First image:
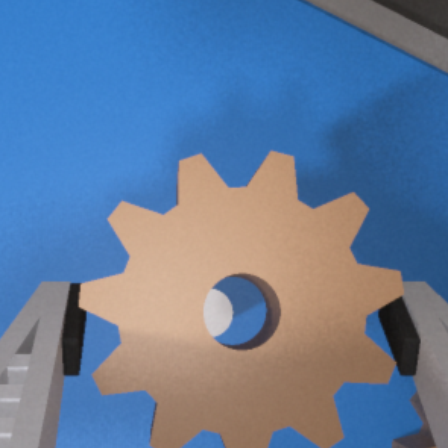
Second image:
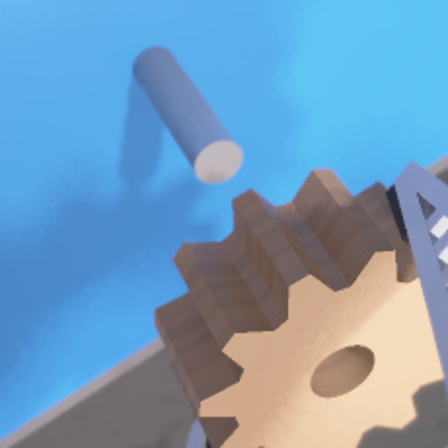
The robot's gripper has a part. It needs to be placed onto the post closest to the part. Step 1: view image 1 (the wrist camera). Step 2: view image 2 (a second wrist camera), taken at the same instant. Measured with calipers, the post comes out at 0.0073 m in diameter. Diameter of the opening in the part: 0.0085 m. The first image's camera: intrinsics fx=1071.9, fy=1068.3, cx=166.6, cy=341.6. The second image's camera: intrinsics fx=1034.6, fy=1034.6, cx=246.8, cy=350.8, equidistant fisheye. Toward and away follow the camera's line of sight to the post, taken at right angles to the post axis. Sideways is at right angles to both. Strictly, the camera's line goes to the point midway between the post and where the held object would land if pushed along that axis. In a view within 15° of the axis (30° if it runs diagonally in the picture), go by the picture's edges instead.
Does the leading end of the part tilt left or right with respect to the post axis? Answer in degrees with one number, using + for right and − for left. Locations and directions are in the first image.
0
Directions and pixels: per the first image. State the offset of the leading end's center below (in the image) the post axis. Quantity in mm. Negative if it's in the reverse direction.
-0.5
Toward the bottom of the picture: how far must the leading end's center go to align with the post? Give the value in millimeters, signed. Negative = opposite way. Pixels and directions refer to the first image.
0.5
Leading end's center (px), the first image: (232, 310)
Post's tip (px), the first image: (208, 313)
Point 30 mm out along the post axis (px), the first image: (219, 315)
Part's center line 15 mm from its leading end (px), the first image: (241, 311)
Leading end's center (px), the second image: (287, 286)
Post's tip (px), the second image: (218, 162)
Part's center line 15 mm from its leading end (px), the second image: (339, 367)
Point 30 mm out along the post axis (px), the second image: (307, 295)
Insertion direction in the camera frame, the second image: [-0.38, -0.67, 0.64]
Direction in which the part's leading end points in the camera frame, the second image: [-0.38, -0.67, 0.64]
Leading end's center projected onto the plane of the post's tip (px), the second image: (214, 173)
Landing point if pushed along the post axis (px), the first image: (220, 309)
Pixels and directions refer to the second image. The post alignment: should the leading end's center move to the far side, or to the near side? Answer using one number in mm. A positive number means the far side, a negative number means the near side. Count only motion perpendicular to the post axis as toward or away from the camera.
-1.2
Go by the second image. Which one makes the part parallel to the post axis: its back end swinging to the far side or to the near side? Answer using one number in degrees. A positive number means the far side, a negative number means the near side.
0
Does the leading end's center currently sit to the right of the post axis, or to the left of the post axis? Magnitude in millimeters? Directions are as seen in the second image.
Left, 1.4 mm
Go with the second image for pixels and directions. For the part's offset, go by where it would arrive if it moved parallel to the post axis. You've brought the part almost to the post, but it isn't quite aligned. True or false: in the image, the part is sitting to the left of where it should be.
True
